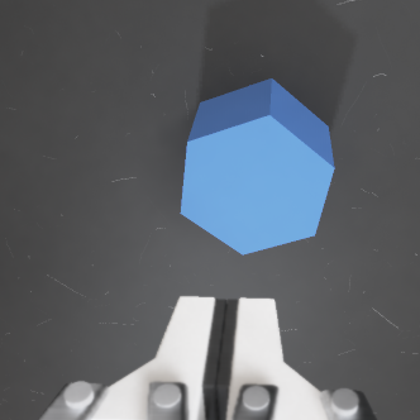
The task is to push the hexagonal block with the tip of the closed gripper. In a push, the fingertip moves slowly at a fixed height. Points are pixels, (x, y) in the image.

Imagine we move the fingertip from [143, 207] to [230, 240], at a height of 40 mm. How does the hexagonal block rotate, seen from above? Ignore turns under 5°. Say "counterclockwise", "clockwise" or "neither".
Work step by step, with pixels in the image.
In the image, it goes mostly right.
The center of mass is at [256, 168]. Projected to the push's height, it's at [255, 186].
The push's line passes below the center of mass.
Pushing right, below the center of mass, turns it counterclockwise.
Answer: counterclockwise
